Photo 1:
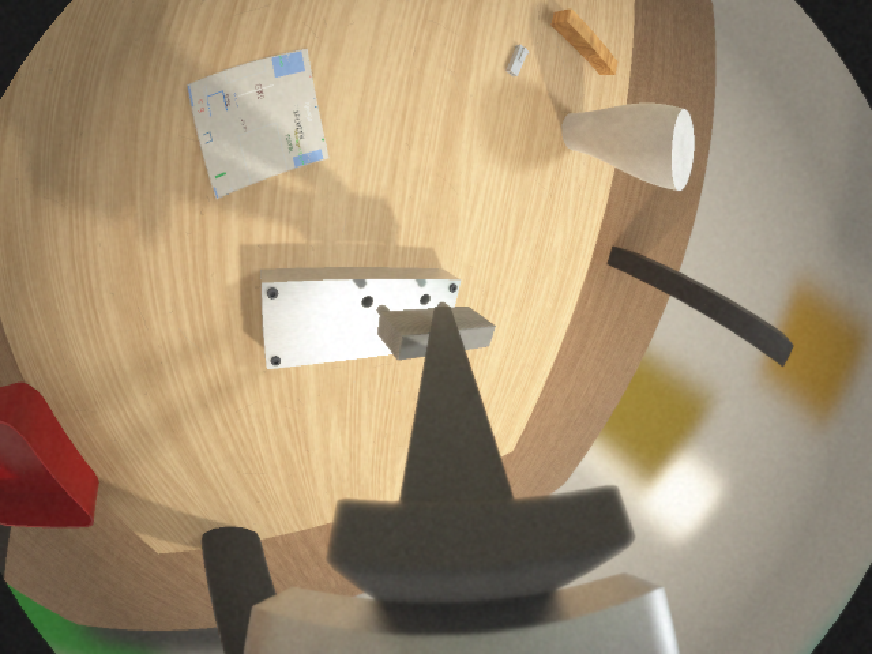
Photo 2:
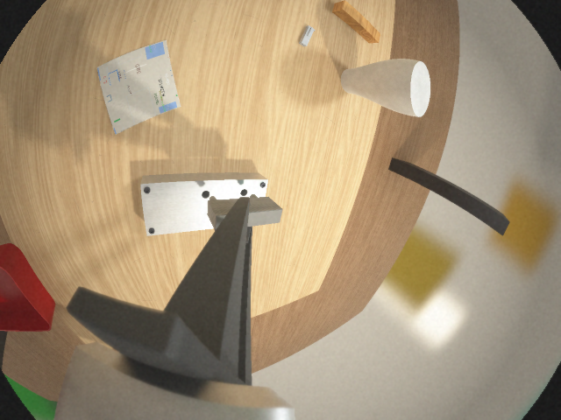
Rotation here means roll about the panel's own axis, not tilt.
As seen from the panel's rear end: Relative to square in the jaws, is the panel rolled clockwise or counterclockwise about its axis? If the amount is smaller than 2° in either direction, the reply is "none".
Clockwise

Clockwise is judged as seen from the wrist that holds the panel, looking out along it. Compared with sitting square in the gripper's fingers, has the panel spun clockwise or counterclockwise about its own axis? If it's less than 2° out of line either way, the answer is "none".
Clockwise

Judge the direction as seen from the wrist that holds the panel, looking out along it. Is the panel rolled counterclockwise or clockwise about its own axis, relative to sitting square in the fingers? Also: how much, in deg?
Clockwise, 13°
